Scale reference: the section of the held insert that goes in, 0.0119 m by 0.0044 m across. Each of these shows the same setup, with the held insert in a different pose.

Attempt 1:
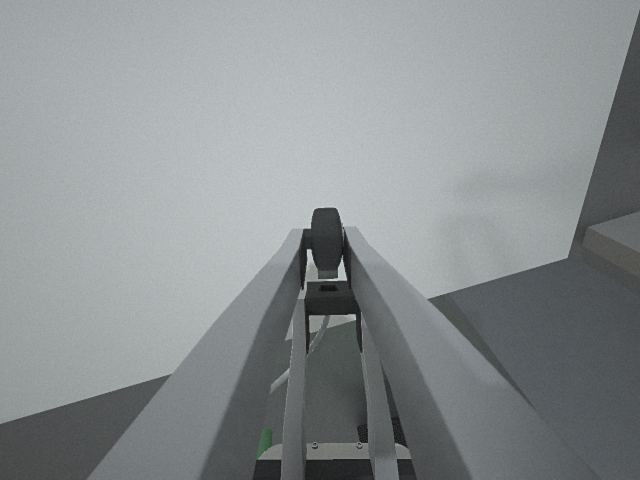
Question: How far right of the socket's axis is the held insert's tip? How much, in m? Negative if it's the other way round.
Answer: 0.000

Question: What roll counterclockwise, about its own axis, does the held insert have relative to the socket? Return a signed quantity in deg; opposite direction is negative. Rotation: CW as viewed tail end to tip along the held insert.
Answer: 0

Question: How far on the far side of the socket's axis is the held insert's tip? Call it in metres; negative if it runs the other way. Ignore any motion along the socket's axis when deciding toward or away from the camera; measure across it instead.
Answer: 0.000

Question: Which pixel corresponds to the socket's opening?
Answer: (328, 288)

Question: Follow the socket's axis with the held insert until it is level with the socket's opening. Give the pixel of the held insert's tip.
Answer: (328, 288)

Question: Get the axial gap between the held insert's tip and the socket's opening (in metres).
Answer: 0.010 m

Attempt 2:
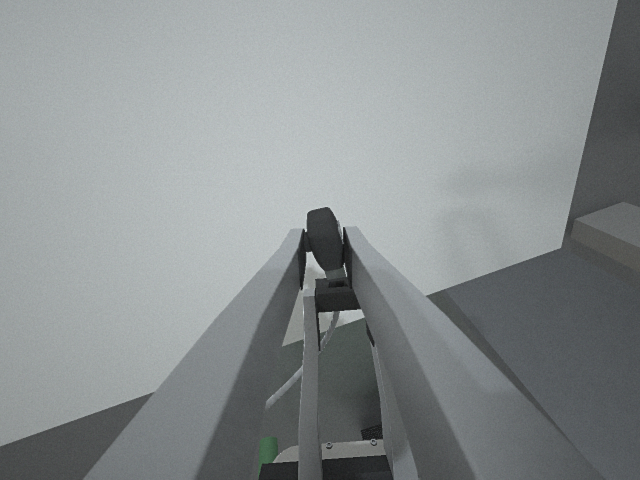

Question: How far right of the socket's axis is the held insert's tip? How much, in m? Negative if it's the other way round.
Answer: 0.000

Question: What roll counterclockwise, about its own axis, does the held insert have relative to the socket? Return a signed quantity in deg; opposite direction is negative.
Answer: -3

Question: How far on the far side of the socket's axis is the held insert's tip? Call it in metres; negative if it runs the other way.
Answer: -0.002

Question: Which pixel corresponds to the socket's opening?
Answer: (337, 284)

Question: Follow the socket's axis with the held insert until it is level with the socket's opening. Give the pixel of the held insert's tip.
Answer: (336, 286)

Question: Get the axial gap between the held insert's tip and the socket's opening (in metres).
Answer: 0.009 m

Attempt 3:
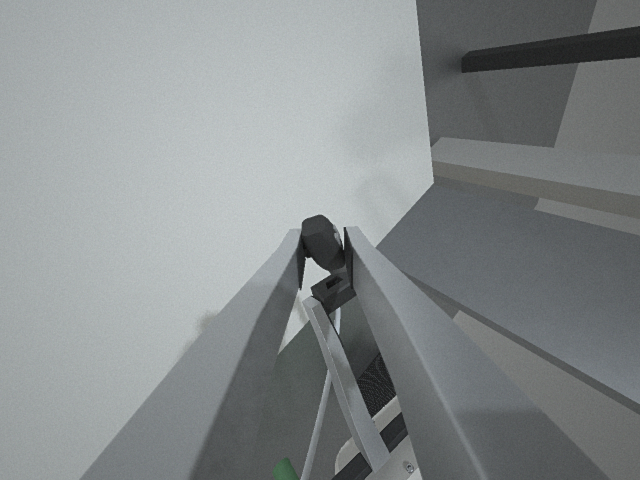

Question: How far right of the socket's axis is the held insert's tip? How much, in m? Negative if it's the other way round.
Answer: +0.006

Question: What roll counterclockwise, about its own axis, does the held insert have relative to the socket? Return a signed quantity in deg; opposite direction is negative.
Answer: -33

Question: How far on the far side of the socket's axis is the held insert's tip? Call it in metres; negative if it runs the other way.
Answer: -0.002

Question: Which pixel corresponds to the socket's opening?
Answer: (333, 281)

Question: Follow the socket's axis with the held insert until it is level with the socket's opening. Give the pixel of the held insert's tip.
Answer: (342, 282)

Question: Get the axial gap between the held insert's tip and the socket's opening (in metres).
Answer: 0.012 m

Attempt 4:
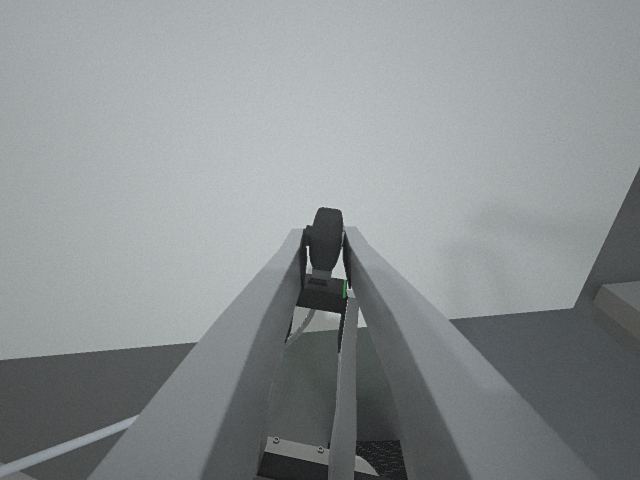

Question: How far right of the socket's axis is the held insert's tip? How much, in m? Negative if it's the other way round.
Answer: +0.002

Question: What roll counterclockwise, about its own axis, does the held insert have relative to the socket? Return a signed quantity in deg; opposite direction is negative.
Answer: 0

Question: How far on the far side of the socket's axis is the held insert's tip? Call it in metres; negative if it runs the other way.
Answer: -0.001

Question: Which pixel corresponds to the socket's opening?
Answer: (317, 281)

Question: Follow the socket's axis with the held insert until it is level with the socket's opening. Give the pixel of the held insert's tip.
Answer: (320, 284)

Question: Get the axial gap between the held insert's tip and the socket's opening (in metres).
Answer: 0.006 m

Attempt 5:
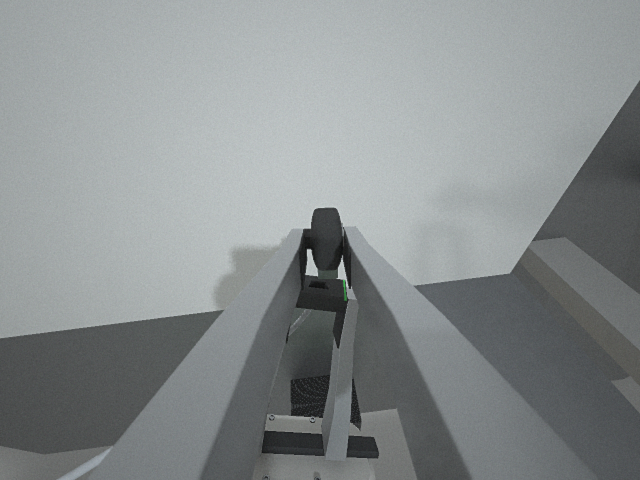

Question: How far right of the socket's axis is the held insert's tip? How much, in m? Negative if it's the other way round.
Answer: +0.004

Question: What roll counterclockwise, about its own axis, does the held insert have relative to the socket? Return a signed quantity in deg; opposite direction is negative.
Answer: 0

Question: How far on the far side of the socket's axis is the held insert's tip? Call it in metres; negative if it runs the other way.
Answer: +0.001

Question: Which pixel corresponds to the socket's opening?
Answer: (318, 284)

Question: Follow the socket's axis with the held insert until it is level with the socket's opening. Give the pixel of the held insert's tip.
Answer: (324, 284)

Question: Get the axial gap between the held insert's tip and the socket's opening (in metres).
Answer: 0.009 m
